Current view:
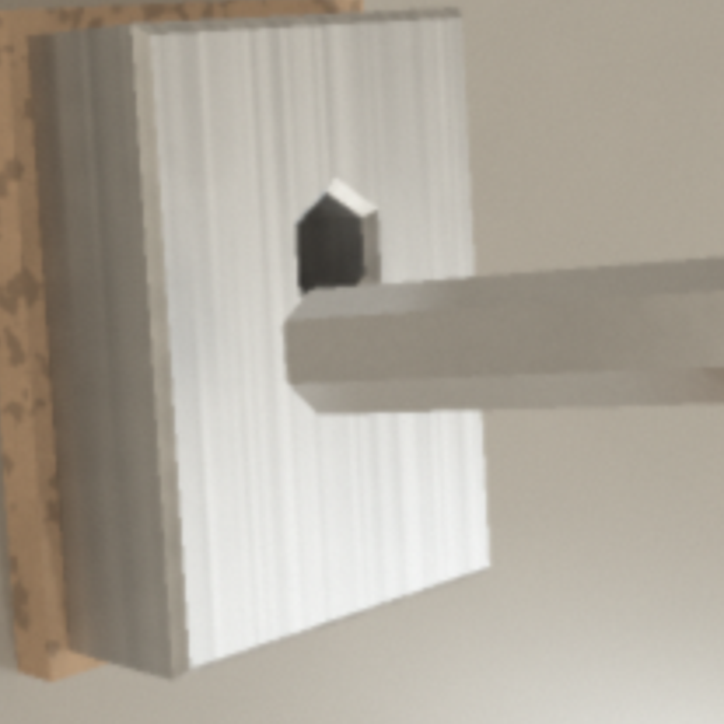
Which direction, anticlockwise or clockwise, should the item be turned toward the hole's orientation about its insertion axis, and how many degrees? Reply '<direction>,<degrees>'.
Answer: anticlockwise,8
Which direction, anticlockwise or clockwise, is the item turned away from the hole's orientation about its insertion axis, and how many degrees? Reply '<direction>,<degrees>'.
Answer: clockwise,8
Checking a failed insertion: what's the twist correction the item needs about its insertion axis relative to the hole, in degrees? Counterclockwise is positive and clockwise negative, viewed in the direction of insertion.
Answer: 8°
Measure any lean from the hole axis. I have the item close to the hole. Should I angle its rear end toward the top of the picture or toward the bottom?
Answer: Bottom
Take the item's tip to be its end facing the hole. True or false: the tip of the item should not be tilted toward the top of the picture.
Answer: False
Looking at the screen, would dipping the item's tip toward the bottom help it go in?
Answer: No
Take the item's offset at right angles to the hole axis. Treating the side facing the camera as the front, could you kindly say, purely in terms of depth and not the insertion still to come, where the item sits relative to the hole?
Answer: In front of it
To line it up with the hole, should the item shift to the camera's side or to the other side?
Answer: the other side
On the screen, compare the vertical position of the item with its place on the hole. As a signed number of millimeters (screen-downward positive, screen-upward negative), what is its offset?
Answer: +8.1 mm
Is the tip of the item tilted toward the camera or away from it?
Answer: toward
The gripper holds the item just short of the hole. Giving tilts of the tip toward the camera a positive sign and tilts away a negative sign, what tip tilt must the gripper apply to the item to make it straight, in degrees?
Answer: -10°
